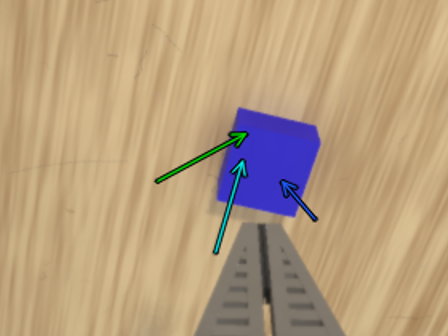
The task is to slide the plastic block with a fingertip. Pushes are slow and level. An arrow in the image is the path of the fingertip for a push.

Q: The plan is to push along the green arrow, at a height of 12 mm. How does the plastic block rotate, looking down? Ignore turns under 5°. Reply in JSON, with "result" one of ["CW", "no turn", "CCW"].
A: {"result": "CW"}

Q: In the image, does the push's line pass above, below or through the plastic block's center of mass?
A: Above it

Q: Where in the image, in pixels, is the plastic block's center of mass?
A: [266, 162]

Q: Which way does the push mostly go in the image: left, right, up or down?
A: right

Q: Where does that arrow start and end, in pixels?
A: From [157, 181] to [245, 134]
